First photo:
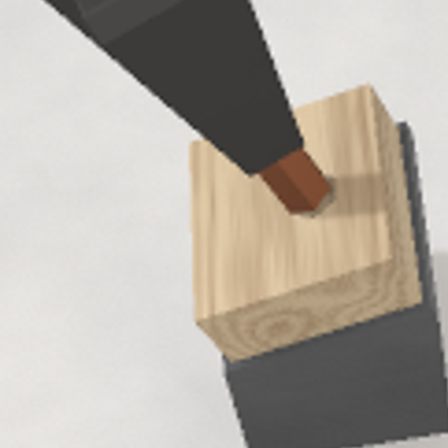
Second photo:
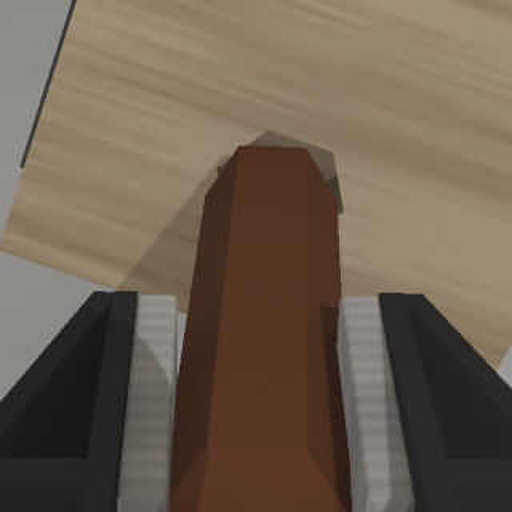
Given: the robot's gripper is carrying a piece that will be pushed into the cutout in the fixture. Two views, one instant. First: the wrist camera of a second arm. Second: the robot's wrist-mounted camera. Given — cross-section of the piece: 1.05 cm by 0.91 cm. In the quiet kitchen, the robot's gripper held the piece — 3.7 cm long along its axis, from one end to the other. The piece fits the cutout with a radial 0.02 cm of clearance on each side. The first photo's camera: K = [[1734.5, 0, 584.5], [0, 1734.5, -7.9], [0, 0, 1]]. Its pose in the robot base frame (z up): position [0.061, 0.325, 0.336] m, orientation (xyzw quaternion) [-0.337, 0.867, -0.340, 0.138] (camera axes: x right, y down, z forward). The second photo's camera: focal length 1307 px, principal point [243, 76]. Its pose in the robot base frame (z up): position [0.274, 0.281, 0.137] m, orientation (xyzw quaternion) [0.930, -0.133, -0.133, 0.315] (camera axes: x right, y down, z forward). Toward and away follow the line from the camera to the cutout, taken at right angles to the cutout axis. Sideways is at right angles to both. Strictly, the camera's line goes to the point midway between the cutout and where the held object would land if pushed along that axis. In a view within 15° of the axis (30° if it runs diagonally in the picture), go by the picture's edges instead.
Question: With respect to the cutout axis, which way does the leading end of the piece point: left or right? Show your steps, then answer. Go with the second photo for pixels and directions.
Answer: Leading end at [271, 198]
30 mm back along its center line: [258, 438]
If it were straight, that would be at [239, 450]
The difference has a component of 17.4 px right
At about 17.09 px/mm, that's 17.4 / 17.09 = 1.0 mm
Its tail end leans asin(1.0 / 30) = 2° that way, so its leading end points left
Answer: Left
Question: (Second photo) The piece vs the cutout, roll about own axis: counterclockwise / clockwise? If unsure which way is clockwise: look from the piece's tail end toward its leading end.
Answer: Counterclockwise
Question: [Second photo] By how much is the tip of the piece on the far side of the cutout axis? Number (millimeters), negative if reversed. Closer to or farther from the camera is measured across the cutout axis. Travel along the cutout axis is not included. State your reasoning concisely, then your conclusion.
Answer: The second photo: leading end at [271, 198], cutout at [280, 190]
The first photo: leading end at [306, 192], cutout at [312, 195]
Let g be the gap along the axis, d the offset away from the second photo's camera, and s the offset to the right in the second photo
s ≈ -0.7 mm
In the second photo it looks 0.7 mm out along the axis: 0.49 g + 0.87 d + 0.01 s = 0.7
In the first photo it looks 1.2 mm out along the axis: 0.66 g - 0.13 d + 0.74 s = 1.2
Solving: g = 2.5 mm, d = -0.6 mm
Answer: -0.6
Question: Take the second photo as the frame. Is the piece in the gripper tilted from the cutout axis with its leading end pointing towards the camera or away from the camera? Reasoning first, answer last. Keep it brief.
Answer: Leading end at [271, 198]
30 mm back along its center line: [258, 438]
If it were straight, that would be at [239, 450]
The difference has a component of 14.1 px towards the camera
At about 13.54 px/mm, that's 14.1 / 13.54 = 1.0 mm
Its tail end leans asin(1.0 / 30) = 2° that way, so its leading end points away from the camera
Answer: Away
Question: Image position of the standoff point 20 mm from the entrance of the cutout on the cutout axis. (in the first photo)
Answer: [271, 138]
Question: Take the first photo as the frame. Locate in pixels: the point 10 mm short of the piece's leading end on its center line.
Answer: [283, 163]
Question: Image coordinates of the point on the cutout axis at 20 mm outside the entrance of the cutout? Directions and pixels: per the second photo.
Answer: [264, 334]
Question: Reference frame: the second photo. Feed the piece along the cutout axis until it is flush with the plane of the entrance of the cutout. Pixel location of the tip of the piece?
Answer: [272, 183]
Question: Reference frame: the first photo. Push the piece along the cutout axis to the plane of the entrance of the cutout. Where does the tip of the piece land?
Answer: [311, 199]
